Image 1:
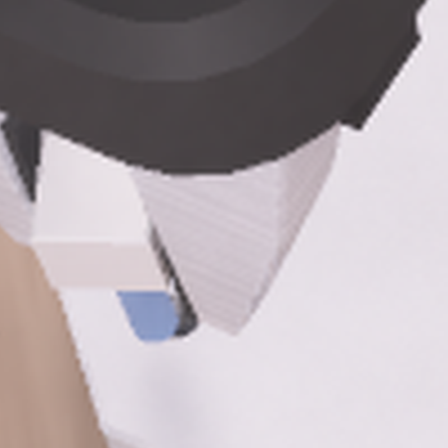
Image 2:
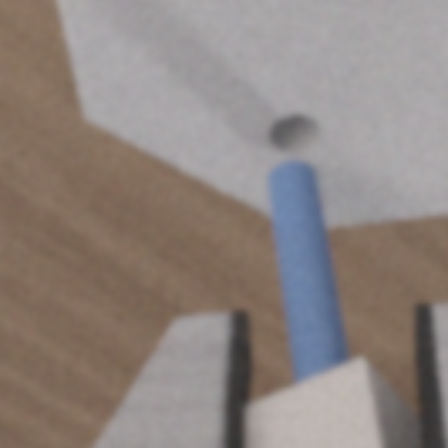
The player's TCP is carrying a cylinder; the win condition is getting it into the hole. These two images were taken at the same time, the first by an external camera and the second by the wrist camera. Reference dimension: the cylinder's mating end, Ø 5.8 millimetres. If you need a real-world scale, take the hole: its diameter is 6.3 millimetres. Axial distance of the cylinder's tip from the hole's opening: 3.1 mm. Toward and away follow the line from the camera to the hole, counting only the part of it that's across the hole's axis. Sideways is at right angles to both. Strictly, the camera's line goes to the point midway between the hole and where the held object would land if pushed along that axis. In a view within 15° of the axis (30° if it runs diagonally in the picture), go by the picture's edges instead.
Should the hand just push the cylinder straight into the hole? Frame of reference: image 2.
No. Tilt the cylinder's back end 4° to the left and 4° toward the viewer, pivoting on its tip. Shift the cylinder 0.8 mm to the right and 3.1 mm toward the viewer. Then guide it straight in.
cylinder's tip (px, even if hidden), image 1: (155, 323)
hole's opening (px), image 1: (177, 315)
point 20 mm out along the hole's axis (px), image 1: (149, 245)
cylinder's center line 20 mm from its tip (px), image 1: (130, 265)
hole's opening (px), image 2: (294, 134)
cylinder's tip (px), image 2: (291, 173)
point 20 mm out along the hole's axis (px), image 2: (306, 274)
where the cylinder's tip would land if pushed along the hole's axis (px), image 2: (289, 153)
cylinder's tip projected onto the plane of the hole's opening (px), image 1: (159, 334)
